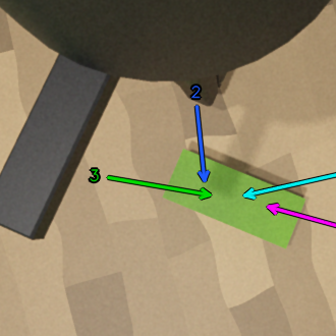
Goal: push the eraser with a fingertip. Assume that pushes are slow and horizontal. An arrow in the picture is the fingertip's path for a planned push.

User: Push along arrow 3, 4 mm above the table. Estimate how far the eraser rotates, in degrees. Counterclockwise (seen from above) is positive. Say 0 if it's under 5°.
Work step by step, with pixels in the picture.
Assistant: The push goes from [108, 177] to [209, 194].
In the picture, it goes mostly right.
The center of mass is at [234, 198].
The push's line passes through the center of mass.
Pushing right, through the center of mass, slides it with almost no turn.
Answer: 0
